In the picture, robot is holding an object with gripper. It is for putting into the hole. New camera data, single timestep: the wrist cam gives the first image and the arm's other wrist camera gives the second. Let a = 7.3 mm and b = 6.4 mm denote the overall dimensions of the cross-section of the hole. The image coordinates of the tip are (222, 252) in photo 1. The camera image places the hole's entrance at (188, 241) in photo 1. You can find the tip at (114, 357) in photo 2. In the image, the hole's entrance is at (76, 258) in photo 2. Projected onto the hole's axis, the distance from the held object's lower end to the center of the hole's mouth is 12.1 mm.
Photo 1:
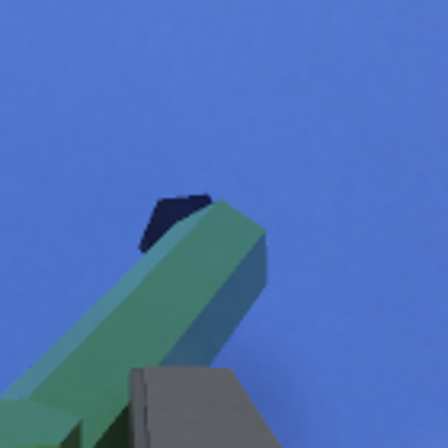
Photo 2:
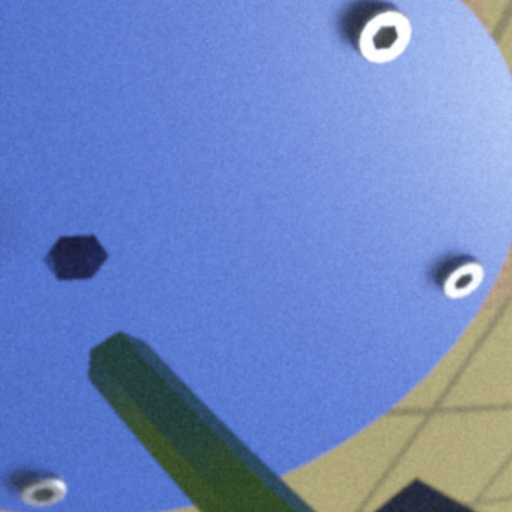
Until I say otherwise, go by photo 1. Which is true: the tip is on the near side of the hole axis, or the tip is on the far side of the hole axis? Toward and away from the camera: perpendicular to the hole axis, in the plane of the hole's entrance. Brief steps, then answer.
Photo 1: tip at (222, 252), hole at (188, 241)
Photo 2: tip at (114, 357), hole at (76, 258)
Let g be the gap along the axis, d the offset away from photo 1's camera, and s the offset to the right in photo 1
s ≈ 2.1 mm
In photo 1 it looks 1.2 mm out along the axis: 0.3 g + 0.95 d - 0.02 s = 1.2
In photo 2 it looks 10.4 mm out along the axis: 0.67 g - 0.42 d + 0.61 s = 10.4
Solving: g = 12.0 mm, d = -2.5 mm
Answer: near side
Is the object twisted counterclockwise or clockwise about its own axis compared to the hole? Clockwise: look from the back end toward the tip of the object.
counterclockwise
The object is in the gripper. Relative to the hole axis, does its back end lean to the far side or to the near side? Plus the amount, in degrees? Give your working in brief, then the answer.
Tip at (222, 252)
30 mm back along its center line: (109, 385)
If it were straight, that would be at (281, 441)
The difference has a component of 91.8 px to the near side
At about 20.48 px/mm, that's 91.8 / 20.48 = 4.5 mm
Its back end leans asin(4.5 / 30) = 9° that way, so its tip points to the far side
Answer: near side, 9°
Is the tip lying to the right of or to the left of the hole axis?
right
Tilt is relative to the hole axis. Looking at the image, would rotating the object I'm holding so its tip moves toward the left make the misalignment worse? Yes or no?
No
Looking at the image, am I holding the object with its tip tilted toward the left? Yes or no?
No
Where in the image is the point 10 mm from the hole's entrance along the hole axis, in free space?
(200, 287)
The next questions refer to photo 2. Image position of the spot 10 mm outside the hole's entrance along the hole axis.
(95, 323)
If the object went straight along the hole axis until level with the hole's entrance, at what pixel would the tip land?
(89, 276)
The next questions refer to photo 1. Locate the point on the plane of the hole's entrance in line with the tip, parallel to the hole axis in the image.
(206, 199)
